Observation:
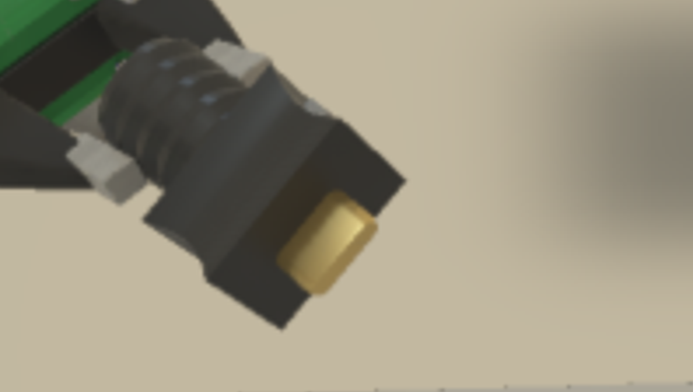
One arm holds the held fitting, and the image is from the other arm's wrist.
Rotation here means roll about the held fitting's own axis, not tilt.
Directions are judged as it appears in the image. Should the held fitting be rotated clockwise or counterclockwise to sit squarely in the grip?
Clockwise
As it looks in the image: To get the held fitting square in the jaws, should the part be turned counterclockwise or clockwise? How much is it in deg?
19° clockwise
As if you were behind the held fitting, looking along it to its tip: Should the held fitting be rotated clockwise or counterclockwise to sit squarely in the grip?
Counterclockwise
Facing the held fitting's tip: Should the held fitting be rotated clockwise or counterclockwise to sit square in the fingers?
Clockwise
